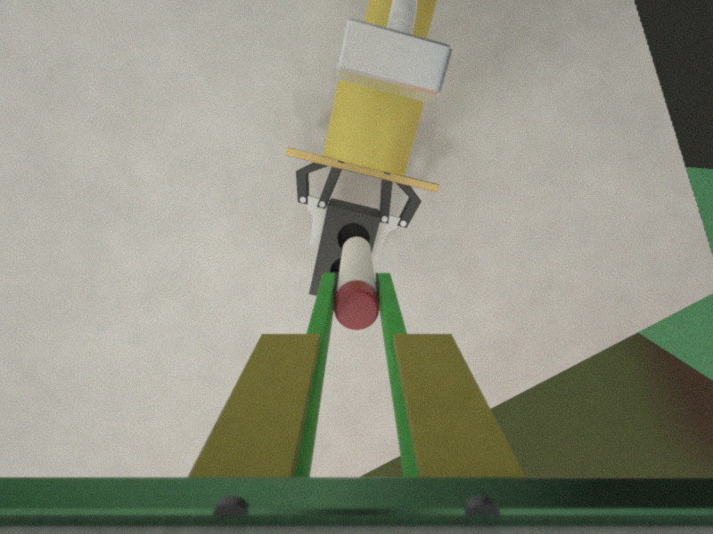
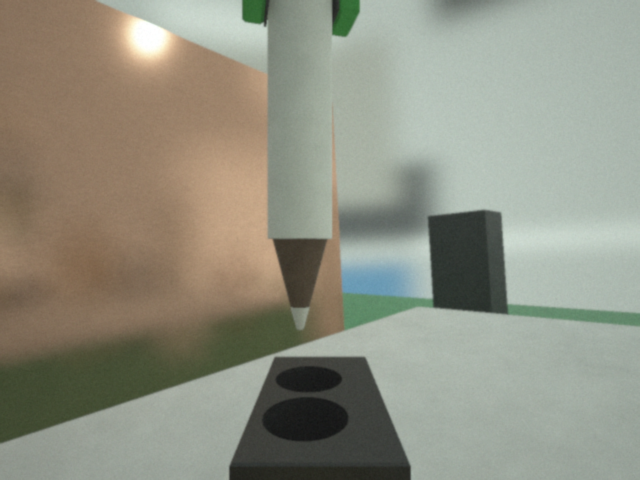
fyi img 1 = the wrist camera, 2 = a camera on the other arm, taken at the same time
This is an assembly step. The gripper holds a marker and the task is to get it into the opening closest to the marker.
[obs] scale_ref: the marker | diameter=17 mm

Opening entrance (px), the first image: (353, 238)
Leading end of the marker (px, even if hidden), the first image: (356, 241)
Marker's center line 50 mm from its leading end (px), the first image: (356, 263)
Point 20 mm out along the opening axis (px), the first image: (353, 245)
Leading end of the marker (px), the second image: (300, 328)
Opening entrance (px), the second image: (305, 416)
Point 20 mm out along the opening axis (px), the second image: (305, 343)
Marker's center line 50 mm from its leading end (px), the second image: (300, 140)
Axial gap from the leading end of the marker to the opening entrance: 25 mm
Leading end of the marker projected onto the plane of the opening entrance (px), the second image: (300, 425)
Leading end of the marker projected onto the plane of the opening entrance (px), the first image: (356, 233)
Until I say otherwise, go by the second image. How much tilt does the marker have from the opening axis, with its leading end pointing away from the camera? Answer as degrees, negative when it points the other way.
+1
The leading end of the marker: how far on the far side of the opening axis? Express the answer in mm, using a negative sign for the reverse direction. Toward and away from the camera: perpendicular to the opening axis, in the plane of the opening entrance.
-5
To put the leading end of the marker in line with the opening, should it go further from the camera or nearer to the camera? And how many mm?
Further, 5 mm
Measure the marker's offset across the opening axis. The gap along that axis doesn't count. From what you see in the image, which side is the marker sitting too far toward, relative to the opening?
The left
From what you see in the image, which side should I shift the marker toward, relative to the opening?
The right
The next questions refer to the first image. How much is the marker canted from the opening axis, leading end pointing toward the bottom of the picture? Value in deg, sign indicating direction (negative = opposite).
0
